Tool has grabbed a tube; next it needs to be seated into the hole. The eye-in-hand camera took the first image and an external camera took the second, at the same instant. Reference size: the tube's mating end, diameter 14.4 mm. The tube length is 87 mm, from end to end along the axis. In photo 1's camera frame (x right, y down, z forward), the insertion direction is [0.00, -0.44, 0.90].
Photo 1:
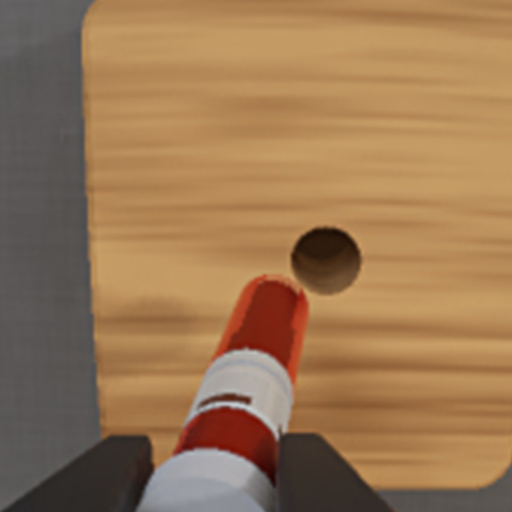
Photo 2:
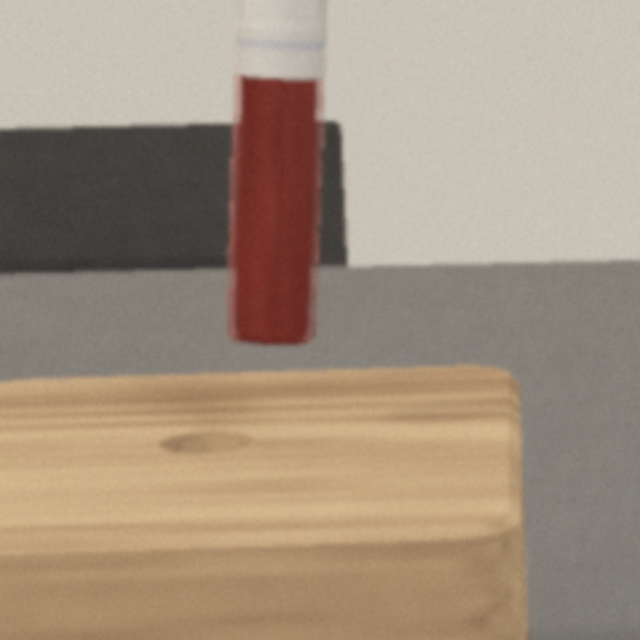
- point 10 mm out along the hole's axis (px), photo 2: (202, 382)
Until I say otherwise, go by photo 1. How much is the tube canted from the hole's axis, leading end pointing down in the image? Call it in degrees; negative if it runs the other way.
-4
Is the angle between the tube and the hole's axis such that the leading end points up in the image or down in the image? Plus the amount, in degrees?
4 deg up
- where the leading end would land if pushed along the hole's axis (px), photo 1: (274, 289)
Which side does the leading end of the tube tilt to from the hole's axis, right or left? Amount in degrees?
5 deg right
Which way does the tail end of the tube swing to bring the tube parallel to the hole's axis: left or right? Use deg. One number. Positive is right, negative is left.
5
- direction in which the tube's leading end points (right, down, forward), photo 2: [-0.05, 0.98, 0.19]
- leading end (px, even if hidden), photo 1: (273, 307)
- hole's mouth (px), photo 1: (326, 261)
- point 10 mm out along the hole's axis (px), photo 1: (327, 271)
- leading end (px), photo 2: (271, 339)
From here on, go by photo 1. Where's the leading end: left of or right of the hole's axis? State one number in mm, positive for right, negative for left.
-11.0
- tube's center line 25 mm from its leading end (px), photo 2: (276, 187)
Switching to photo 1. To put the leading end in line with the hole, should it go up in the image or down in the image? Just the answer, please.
up
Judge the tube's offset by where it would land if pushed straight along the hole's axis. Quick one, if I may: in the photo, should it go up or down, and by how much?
Up, 6.2 mm
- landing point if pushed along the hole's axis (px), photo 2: (275, 431)
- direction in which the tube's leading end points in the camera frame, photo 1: [0.08, -0.50, 0.86]
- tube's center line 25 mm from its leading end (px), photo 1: (259, 351)
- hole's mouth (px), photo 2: (206, 442)
